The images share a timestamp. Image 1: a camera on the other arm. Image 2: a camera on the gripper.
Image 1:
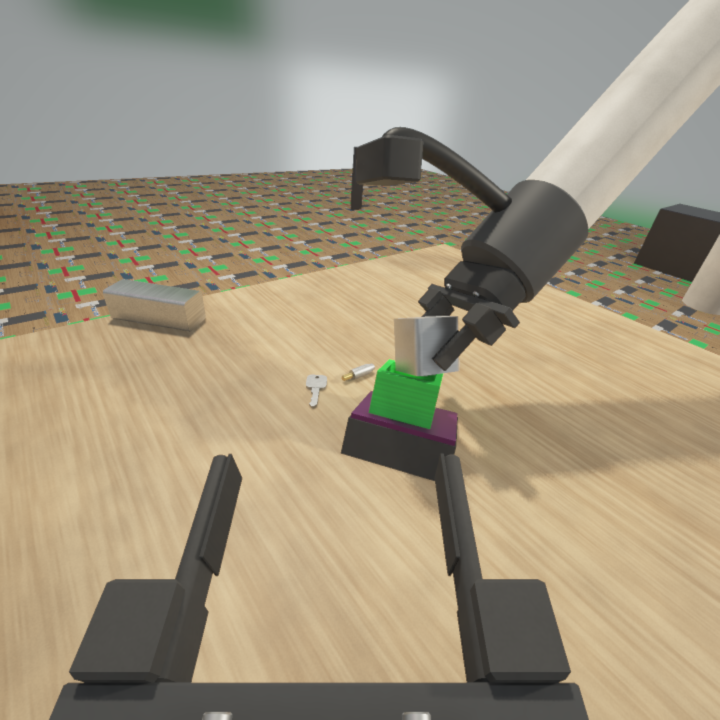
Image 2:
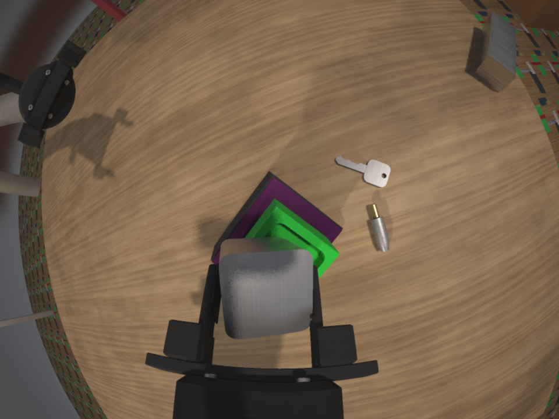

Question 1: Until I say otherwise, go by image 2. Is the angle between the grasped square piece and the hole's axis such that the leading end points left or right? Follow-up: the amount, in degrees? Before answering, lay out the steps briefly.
Leading end at (255, 270)
30 mm back along its center line: (264, 288)
If it were straight, that would be at (251, 299)
The difference has a component of 13.0 px right
At about 2.27 px/mm, that's 13.0 / 2.27 = 5.7 mm
Its rear end leans asin(5.7 / 30) = 11° that way, so its leading end points left
So: 11 degrees left
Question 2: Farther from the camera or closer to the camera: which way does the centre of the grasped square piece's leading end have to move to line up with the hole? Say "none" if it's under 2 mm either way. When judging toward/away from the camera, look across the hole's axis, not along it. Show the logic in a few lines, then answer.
Image 2: leading end at (255, 270), hole at (284, 263)
Image 1: leading end at (426, 370), hole at (412, 371)
Let g be the gap along the axis, d the offset away from image 2's camera, and s the offset to the right in image 2
s ≈ -16.6 mm
In image 2 it looks 1.6 mm out along the axis: 0.41 g + 0.9 d + 0.14 s = 1.6
In image 1 it looks 3.0 mm out along the axis: 0.97 g + 0.13 d + 0.2 s = 3.0
Solving: g = 6.3 mm, d = 1.5 mm
So: none
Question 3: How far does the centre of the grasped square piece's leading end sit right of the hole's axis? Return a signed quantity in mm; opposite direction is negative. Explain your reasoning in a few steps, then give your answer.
Leading end at (255, 270), hole at (284, 263)
Gap along the axis ≈ 6.3 mm
Pushed straight in, it lands at (255, 265)
Its miss has a component of 28.3 px left
Scale that way ≈ 1.71 px/mm
Offset = 28.3 / 1.71 = 16.5 mm
So: -16.5
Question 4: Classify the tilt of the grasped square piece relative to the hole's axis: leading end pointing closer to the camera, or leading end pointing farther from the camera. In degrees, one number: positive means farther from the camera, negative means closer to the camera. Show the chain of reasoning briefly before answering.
Leading end at (255, 270)
30 mm back along its center line: (264, 288)
If it were straight, that would be at (251, 299)
The difference has a component of 9.4 px closer to the camera
At about 1.9 px/mm, that's 9.4 / 1.9 = 4.9 mm
Its rear end leans asin(4.9 / 30) = 9° that way, so its leading end points farther from the camera
So: 9
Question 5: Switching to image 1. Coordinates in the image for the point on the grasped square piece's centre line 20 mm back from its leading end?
(425, 343)
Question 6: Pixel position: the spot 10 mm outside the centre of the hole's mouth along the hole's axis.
(415, 359)
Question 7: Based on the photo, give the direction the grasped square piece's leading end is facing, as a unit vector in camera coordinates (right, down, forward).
[0.05, 0.99, 0.12]
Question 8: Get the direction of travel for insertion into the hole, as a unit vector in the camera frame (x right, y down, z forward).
[-0.18, 0.96, 0.22]
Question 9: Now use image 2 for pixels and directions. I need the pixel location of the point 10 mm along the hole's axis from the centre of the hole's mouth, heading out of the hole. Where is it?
(285, 270)
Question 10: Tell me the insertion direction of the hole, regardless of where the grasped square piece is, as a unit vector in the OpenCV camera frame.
[-0.05, -0.18, 0.98]
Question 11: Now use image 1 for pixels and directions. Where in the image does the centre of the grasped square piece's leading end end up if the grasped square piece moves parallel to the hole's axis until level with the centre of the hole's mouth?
(424, 378)
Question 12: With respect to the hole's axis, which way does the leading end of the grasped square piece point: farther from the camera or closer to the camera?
Closer
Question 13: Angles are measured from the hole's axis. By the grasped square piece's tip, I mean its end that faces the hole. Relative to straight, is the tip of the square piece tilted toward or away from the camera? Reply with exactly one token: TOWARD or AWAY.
TOWARD
